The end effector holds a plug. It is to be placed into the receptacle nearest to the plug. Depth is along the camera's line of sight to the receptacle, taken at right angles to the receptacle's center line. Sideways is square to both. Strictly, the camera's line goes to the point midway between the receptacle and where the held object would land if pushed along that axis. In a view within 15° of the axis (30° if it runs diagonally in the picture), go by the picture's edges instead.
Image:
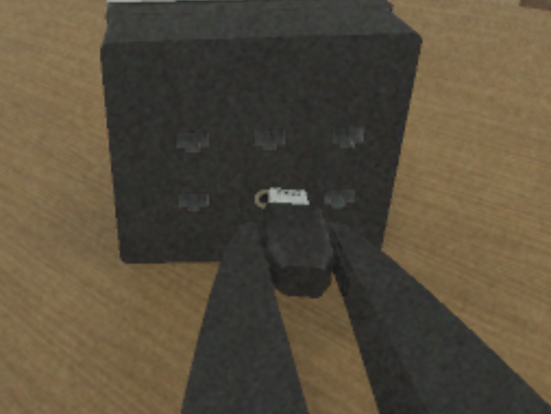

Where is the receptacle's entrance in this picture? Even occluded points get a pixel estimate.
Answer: (270, 137)
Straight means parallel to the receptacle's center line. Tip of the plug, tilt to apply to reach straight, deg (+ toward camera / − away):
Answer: 11°
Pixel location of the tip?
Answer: (286, 197)
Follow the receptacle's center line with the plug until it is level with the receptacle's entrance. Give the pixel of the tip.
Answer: (270, 148)
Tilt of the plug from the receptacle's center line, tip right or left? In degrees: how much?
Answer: 4 degrees right
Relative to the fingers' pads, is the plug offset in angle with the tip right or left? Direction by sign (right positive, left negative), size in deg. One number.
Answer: 7
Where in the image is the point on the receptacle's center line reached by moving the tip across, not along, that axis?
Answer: (286, 186)
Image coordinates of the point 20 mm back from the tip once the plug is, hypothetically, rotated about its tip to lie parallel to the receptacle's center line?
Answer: (300, 241)
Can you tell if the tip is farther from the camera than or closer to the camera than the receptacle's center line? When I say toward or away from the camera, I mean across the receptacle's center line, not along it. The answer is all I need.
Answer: farther
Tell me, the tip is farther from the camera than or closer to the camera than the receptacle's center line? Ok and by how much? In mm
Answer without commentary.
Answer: 4.7 mm farther
